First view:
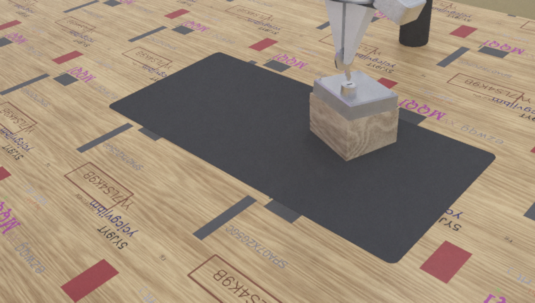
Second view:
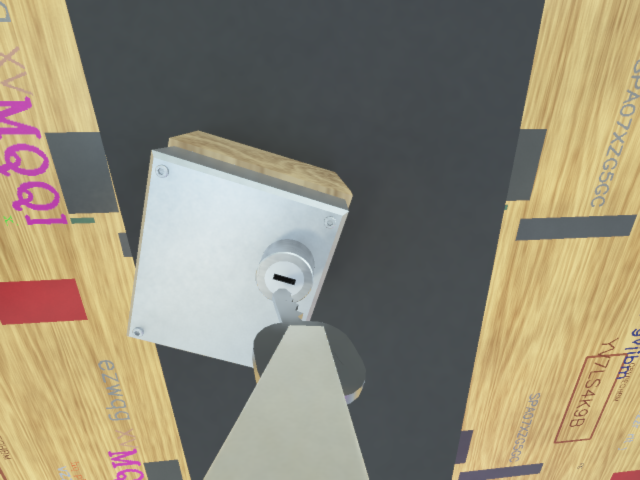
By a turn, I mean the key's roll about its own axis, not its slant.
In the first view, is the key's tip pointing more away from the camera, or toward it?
away
